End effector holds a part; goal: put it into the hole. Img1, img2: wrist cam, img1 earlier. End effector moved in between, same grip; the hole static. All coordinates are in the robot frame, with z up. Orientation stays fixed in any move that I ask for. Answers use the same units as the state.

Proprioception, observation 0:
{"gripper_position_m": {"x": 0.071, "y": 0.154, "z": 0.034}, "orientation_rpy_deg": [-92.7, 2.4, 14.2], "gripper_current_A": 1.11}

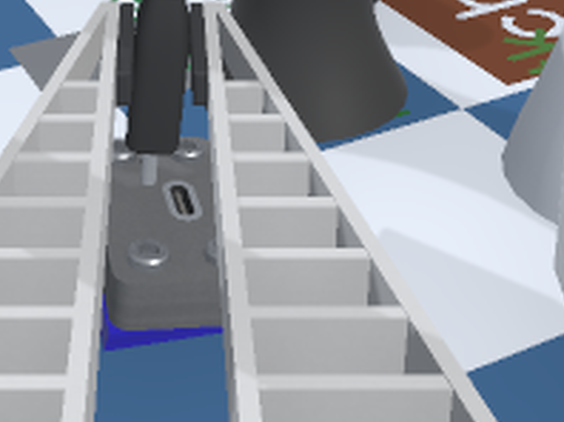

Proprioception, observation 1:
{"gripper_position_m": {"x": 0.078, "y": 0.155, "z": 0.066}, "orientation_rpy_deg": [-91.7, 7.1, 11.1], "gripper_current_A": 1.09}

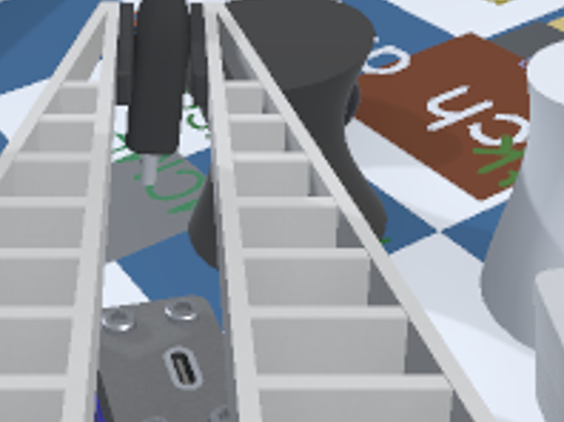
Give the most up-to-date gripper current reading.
1.09 A
